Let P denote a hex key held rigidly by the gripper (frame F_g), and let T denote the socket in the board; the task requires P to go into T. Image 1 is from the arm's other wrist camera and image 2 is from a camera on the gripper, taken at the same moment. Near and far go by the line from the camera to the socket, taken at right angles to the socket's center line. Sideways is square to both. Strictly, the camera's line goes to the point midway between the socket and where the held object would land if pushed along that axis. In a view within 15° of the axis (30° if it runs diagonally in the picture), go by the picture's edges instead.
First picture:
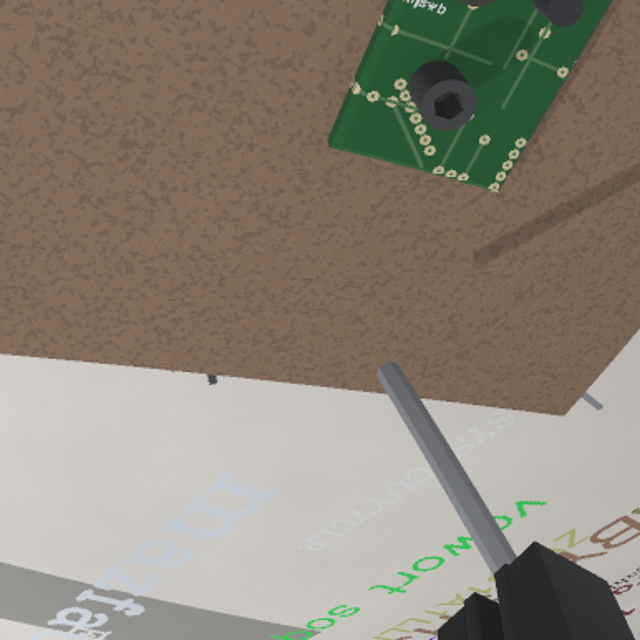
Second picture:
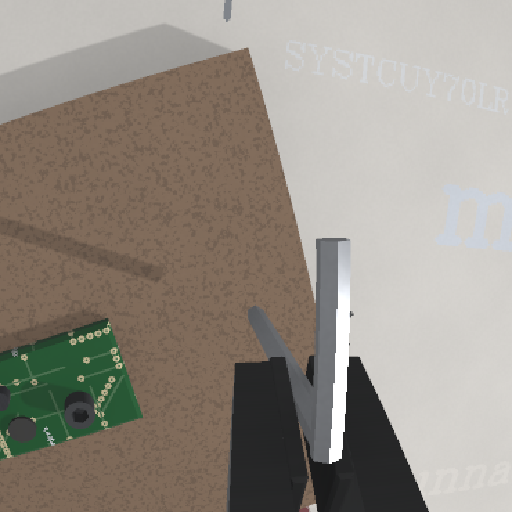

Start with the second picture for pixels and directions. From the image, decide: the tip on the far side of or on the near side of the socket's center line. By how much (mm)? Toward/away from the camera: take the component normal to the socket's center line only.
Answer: Near side, 8 mm
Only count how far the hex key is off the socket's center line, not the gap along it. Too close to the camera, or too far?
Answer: Too close.
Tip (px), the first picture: [386, 369]
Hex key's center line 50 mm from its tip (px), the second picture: [304, 401]
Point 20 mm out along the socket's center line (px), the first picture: [513, 206]
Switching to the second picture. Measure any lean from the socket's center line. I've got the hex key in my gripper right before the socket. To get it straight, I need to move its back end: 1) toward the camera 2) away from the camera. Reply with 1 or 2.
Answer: 2
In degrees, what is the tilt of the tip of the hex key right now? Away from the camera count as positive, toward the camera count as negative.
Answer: +9°
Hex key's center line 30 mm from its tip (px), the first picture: [481, 525]
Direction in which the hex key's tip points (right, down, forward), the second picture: [0.08, -0.12, 0.99]
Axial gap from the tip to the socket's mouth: 1 mm
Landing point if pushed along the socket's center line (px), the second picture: [253, 311]
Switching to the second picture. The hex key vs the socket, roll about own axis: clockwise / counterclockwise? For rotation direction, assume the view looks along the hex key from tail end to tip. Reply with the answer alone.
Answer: Clockwise
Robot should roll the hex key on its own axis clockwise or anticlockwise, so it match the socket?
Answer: anticlockwise
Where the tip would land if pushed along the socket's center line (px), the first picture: [384, 362]
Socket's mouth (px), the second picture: [79, 415]
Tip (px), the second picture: [255, 313]
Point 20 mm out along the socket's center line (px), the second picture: [82, 466]
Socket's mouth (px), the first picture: [449, 105]
